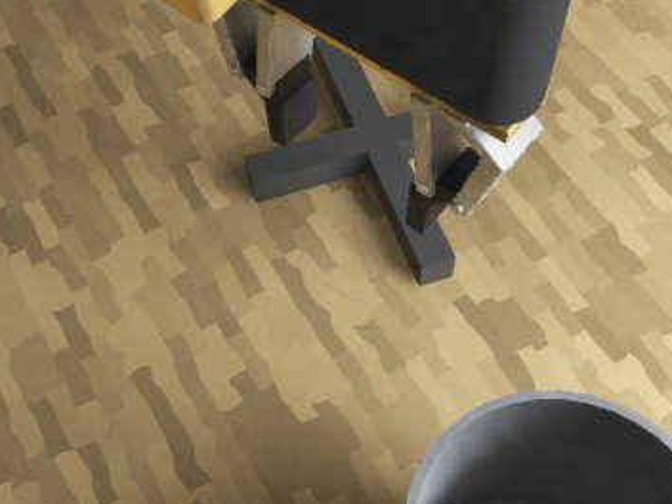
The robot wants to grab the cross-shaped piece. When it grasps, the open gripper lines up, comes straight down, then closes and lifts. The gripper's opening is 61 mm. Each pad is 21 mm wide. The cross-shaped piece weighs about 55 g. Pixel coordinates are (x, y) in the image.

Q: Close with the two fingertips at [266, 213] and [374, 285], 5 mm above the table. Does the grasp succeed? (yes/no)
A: no
